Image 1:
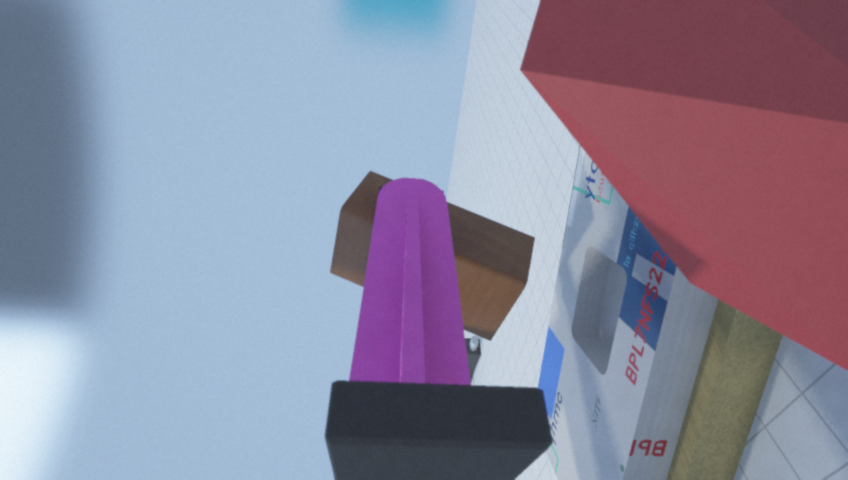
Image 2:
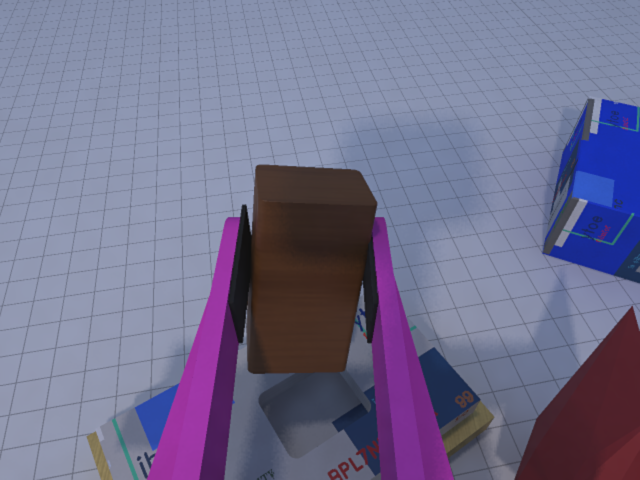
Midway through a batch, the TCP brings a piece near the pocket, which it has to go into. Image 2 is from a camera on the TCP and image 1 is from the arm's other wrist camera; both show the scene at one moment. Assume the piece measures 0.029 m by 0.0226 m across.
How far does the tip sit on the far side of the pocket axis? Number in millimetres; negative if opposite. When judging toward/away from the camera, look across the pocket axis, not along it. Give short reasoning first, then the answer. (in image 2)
Image 2: tip at [294, 346], pocket at [314, 402]
Image 1: tip at [512, 289], pocket at [595, 307]
Let g be the gap along the axis, d the offset away from image 2's camera, and s the offset to the right in image 2
s ≈ -5.5 mm
In image 2 it looks 16.6 mm out along the axis: 0.39 g + 0.92 d + 0.04 s = 16.6
In image 1 it looks 23.8 mm out along the axis: 0.9 g + 0.26 d - 0.35 s = 23.8
Solving: g = 21.7 mm, d = 9.1 mm
So: 9.1

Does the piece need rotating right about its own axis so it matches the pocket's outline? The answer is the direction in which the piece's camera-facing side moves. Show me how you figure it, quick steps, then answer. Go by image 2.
Across its tip, its midline runs from [246, 347] to [340, 346]
Matched to the pocket, that would run from [252, 361] to [332, 332]
So it's rolled about 26° left
So: Yes

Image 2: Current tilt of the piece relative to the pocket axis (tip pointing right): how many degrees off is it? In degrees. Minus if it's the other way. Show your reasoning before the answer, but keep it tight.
Tip at [294, 346]
50 mm back along its center line: [311, 200]
If it were straight, that would be at [286, 241]
The difference has a component of 27.9 px right
At about 4.06 px/mm, that's 27.9 / 4.06 = 6.9 mm
Its tail end leans asin(6.9 / 50) = 8° that way, so its tip points left
So: -8

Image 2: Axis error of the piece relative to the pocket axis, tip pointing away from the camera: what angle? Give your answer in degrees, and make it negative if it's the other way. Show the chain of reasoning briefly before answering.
Tip at [294, 346]
50 mm back along its center line: [311, 200]
If it were straight, that would be at [286, 241]
The difference has a component of 48.1 px farther from the camera
At about 2.97 px/mm, that's 48.1 / 2.97 = 16.2 mm
Its tail end leans asin(16.2 / 50) = 19° that way, so its tip points closer to the camera
So: -19

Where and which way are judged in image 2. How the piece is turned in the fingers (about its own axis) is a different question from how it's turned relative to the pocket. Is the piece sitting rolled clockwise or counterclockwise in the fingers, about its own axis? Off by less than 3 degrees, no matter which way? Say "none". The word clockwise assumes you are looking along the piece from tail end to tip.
Counterclockwise
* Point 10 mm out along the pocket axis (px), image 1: [561, 305]
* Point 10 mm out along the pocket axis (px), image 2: [314, 389]
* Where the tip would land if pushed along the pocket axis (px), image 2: [296, 377]
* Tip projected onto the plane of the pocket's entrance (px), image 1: [580, 293]
